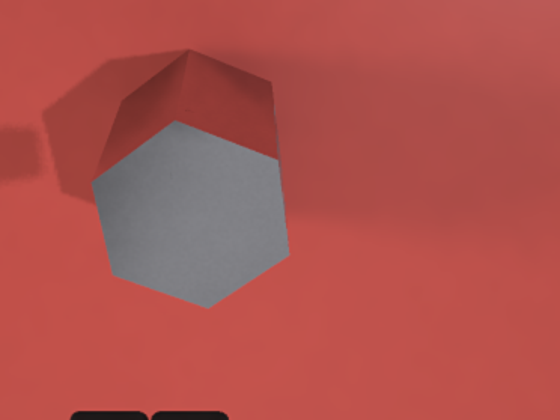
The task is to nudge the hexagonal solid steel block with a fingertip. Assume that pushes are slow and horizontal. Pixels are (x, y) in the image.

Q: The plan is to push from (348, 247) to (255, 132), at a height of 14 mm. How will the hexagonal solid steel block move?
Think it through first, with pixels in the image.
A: In the image, it goes mostly up.
The center of mass is at (198, 171). Projected to the push's height, it's at (199, 157).
The push's line passes right of the center of mass.
Pushing up, right of the center of mass, turns it counterclockwise.
Answer: It slides, and turns counterclockwise by about 40° (seen from above).
